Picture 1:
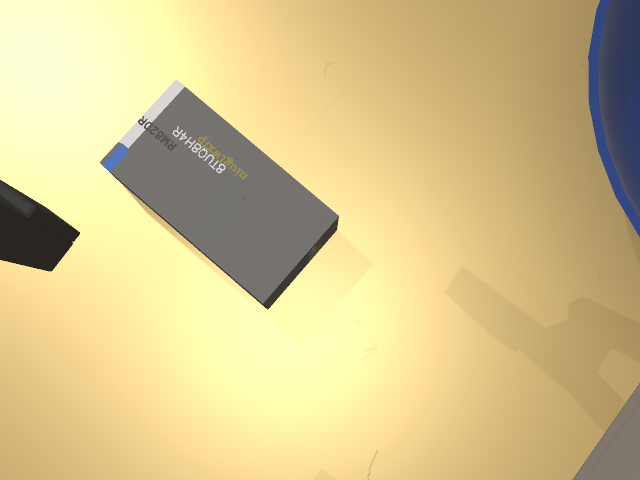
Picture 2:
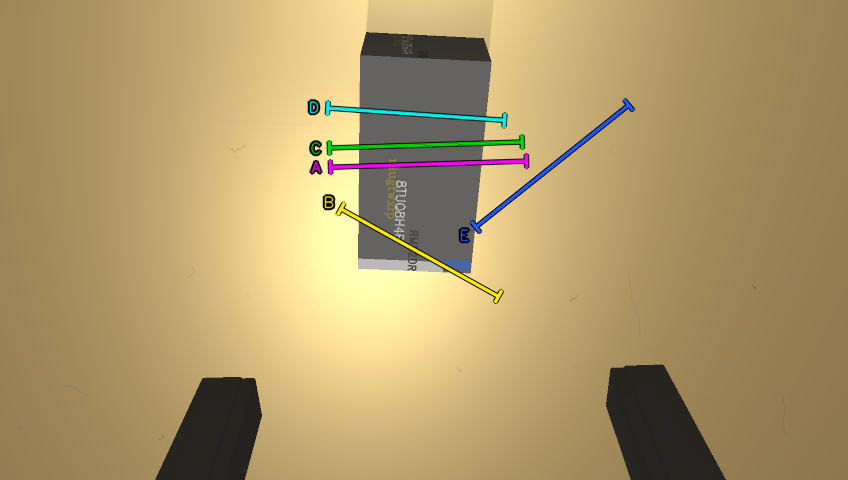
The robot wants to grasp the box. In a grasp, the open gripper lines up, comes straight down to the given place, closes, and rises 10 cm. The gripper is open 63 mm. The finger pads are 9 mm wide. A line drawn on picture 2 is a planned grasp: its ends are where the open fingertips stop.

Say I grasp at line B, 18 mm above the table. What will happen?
It slips out as the fingers close.
